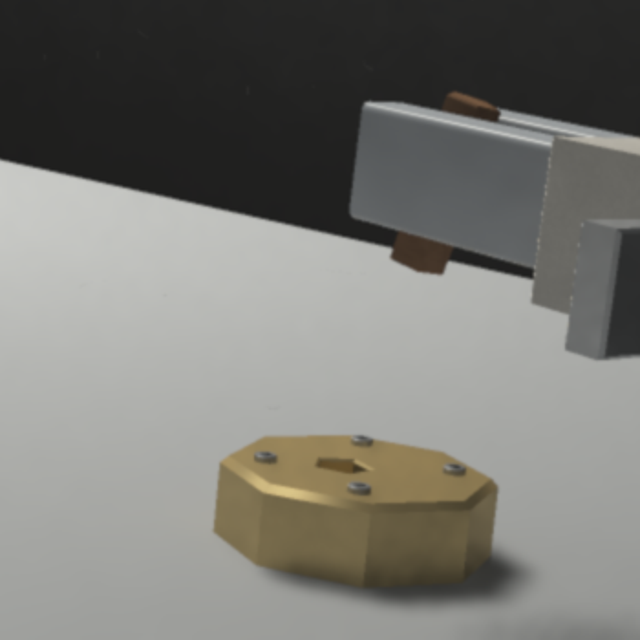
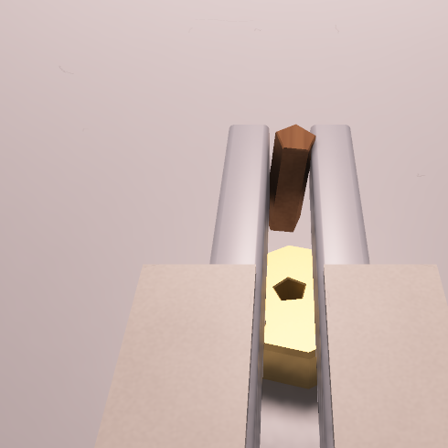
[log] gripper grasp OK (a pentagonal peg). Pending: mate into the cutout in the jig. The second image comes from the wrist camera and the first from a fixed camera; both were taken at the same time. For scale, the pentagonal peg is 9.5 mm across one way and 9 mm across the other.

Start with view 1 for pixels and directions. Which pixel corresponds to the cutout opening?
(342, 465)
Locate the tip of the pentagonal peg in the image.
(414, 265)
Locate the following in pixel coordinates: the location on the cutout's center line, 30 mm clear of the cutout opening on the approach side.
(359, 296)
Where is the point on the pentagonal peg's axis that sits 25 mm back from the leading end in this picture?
(464, 124)
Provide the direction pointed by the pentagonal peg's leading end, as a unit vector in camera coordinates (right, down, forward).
[-0.31, 0.93, 0.19]
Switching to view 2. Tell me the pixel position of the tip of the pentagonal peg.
(282, 220)
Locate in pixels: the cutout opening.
(290, 289)
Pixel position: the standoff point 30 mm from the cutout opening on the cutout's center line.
(289, 211)
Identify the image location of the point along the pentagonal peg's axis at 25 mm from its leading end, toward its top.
(293, 150)
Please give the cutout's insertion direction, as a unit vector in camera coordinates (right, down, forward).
[0.00, 0.84, 0.54]
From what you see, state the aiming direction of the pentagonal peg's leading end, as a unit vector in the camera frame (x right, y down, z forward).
[-0.12, 0.71, 0.70]
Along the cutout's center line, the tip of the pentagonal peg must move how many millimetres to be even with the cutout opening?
38 mm
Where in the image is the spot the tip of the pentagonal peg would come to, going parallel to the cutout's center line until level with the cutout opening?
(283, 324)
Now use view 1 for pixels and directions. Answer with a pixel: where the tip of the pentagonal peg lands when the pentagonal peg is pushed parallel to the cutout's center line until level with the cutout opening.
(391, 488)
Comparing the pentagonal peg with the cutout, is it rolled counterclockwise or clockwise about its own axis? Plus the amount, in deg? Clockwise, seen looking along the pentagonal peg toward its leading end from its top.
Clockwise, 7°
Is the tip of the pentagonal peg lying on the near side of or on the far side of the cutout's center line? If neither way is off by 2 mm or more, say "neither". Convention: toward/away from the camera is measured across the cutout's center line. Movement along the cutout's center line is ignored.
Near side
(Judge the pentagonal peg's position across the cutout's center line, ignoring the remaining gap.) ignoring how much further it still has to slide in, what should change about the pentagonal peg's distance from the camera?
make it farther
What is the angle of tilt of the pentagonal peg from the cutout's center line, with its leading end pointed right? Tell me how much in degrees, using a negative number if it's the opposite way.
-13
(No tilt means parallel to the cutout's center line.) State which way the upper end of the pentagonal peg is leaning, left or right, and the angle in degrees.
Right, 13 degrees
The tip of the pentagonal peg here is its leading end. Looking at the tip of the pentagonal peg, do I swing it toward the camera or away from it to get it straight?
Toward
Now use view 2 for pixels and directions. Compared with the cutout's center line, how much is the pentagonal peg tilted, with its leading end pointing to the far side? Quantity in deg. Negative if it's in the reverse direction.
12
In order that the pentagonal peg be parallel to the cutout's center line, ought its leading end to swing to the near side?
Yes
